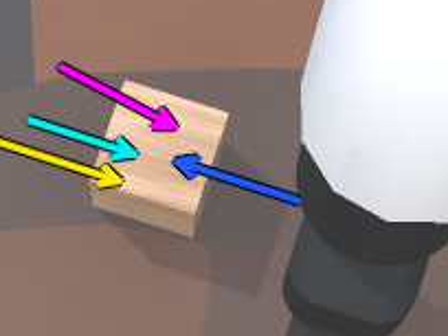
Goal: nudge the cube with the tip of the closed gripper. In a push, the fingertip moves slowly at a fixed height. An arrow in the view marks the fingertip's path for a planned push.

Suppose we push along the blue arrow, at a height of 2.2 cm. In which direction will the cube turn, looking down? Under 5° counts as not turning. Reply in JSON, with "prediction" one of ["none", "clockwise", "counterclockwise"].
{"prediction": "none"}

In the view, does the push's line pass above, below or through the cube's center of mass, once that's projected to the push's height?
Through it

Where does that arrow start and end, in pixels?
From (298, 200) to (177, 161)
